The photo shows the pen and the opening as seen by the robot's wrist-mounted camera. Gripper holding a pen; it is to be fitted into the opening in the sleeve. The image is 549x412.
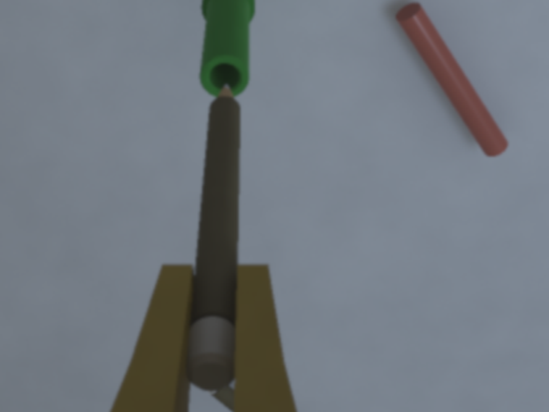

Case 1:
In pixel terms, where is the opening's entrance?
[224, 77]

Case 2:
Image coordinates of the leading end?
[226, 85]

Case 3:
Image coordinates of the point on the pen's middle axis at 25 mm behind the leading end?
[223, 138]

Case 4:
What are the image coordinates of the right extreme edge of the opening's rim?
[239, 78]

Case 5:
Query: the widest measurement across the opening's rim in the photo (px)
31

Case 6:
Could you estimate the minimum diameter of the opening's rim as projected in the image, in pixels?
27

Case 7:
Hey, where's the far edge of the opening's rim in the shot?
[223, 91]

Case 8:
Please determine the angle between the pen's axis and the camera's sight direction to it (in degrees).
29

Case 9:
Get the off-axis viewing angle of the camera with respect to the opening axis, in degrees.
30

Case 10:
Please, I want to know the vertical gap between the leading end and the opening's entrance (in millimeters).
7

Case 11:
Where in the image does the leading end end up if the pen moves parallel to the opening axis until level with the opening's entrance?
[226, 72]

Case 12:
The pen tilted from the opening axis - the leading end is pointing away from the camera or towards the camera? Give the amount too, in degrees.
1 degree away

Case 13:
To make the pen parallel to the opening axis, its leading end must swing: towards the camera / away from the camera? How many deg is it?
1 degree towards

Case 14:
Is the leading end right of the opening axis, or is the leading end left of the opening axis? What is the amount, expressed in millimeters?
1 mm right

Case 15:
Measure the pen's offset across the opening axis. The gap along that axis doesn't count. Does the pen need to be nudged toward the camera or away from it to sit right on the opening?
Away from it

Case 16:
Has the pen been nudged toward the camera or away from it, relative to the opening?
Toward it

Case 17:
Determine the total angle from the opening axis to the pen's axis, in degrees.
1
